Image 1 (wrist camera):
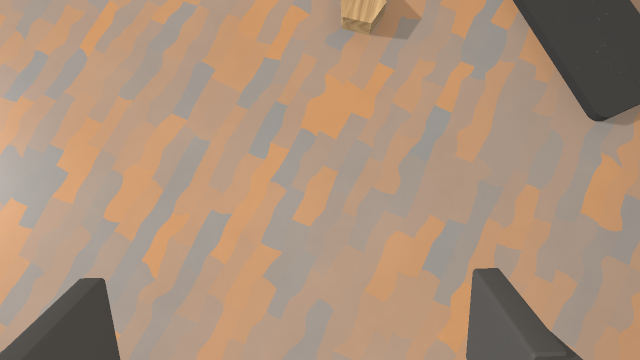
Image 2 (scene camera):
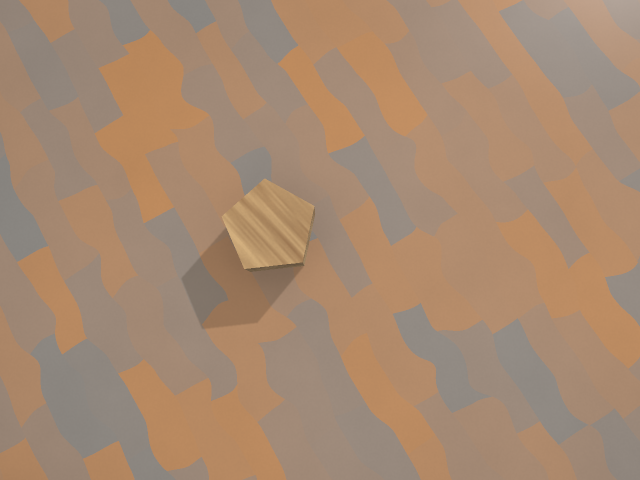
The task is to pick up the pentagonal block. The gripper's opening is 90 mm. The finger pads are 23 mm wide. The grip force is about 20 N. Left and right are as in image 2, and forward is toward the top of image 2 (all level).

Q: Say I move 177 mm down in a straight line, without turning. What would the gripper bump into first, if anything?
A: The table
